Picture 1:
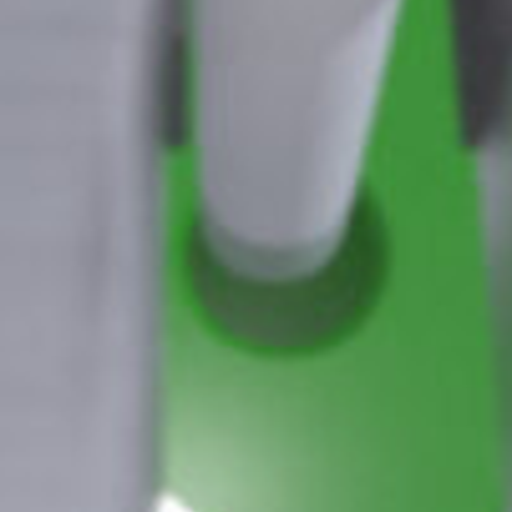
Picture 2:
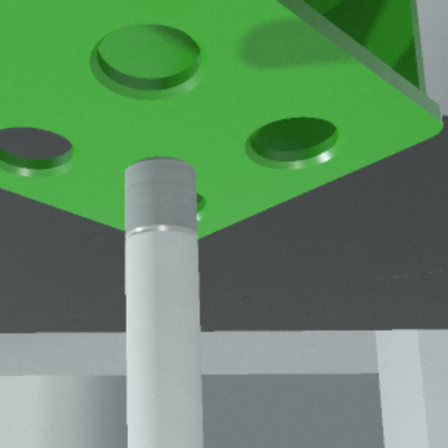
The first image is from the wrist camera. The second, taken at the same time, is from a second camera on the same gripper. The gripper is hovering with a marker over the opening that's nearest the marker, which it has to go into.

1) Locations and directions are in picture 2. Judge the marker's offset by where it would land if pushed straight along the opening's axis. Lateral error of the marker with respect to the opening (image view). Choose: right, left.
Right
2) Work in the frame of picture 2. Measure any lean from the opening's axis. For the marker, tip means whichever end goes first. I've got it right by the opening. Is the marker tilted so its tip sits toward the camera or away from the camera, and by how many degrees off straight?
Tip toward the camera, 7°
